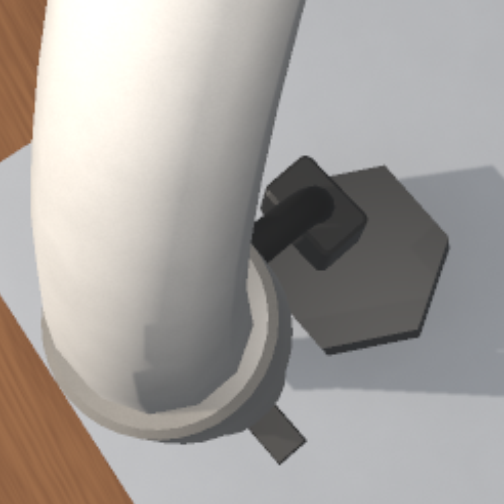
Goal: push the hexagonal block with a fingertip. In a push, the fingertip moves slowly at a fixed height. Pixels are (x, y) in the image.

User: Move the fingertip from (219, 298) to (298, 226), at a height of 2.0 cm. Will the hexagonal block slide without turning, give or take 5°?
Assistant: No.
